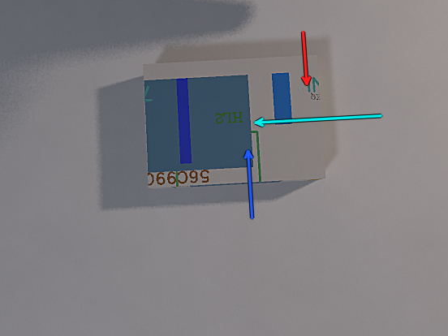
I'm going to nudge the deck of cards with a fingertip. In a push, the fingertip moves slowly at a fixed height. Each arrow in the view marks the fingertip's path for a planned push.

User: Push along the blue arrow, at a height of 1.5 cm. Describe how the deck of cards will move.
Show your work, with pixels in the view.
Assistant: The push goes from (252, 217) to (248, 151).
In the view, it goes mostly up.
The center of mass is at (232, 123).
The push's line passes right of the center of mass.
Pushing up, right of the center of mass, turns it counterclockwise.
Answer: It slides, and turns counterclockwise by about 5° (seen from above).
